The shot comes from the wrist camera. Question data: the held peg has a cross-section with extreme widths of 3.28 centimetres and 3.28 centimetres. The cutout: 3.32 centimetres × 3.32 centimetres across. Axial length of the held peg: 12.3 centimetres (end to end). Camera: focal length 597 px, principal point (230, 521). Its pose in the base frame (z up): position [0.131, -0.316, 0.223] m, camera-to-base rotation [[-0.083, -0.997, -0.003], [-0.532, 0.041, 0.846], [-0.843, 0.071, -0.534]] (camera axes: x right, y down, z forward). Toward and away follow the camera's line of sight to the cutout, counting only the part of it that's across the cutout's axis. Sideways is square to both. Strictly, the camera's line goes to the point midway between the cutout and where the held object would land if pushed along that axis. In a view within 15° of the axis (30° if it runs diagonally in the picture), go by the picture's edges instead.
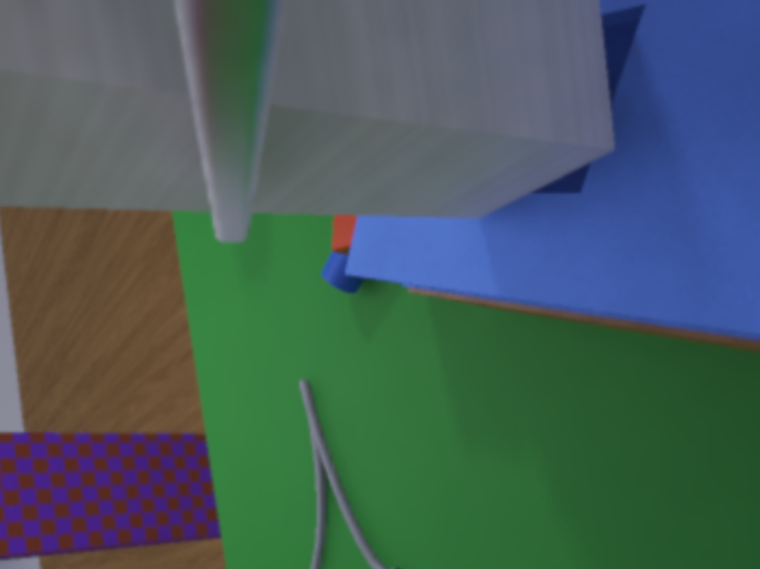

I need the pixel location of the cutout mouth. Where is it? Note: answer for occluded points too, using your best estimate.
(539, 112)
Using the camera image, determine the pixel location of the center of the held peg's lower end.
(530, 111)
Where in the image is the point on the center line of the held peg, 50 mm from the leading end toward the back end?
(363, 84)
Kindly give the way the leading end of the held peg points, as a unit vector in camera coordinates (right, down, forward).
[0.86, -0.22, 0.47]
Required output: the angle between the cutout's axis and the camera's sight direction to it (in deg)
39°
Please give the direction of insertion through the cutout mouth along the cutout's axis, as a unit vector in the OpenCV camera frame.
[0.84, -0.07, 0.53]
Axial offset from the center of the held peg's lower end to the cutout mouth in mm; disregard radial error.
4 mm
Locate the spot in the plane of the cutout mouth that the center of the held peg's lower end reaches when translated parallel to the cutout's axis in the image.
(539, 116)
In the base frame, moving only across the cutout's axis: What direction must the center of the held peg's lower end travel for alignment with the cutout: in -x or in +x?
+x
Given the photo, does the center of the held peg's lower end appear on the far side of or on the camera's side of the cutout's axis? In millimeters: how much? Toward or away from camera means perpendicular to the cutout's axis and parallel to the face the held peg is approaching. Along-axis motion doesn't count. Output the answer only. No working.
camera's side, 1 mm
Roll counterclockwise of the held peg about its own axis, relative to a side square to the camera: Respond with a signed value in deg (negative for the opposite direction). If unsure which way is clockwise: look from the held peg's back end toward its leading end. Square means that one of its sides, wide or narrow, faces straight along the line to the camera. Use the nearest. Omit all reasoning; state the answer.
+35
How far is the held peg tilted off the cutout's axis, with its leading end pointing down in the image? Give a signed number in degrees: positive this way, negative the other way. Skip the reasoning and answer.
-8
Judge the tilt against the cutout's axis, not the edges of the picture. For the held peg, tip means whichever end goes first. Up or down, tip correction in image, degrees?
Down 8°
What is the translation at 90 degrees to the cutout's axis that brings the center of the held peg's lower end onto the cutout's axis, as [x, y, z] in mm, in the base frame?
[1.0, 0.0, 0.0]
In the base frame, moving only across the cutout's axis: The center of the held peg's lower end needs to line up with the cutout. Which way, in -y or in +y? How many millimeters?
0 mm
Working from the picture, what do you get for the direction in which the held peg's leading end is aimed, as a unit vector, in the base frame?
[0.15, -0.07, -0.99]
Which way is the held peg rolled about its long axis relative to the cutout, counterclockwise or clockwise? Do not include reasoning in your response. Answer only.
counterclockwise
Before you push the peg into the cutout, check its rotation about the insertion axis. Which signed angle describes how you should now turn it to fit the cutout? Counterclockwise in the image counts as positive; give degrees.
-24°
